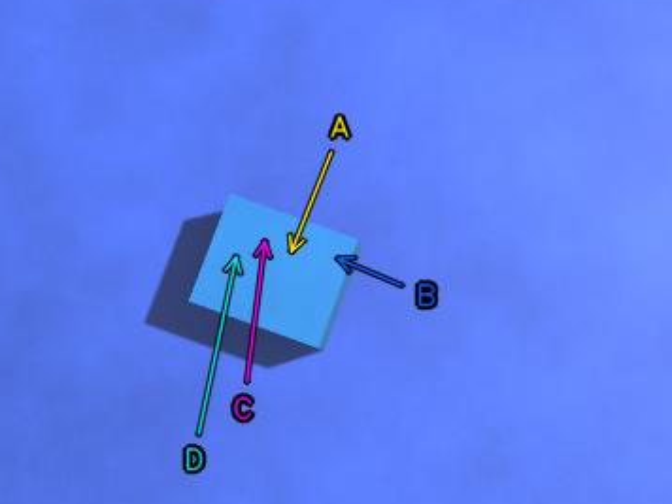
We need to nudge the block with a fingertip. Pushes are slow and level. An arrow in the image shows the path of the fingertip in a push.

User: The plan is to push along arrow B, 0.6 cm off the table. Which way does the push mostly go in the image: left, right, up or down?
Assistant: left

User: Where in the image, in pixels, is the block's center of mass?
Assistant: [278, 274]

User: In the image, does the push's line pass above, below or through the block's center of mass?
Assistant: Above it

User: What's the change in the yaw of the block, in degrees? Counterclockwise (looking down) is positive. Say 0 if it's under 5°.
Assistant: 9
